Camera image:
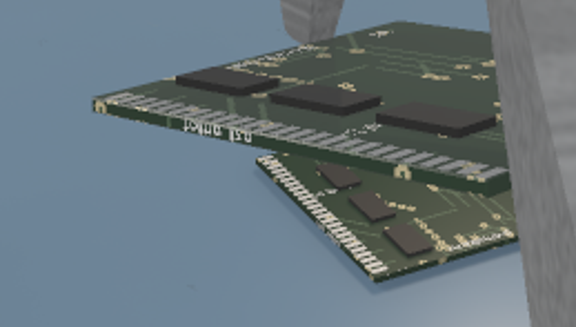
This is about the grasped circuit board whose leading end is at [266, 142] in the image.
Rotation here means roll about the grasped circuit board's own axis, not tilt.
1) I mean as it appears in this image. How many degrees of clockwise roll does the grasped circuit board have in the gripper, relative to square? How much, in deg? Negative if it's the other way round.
-14
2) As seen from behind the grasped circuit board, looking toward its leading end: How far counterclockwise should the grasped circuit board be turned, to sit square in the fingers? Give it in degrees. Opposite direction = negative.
14
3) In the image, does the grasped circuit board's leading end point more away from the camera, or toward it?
toward
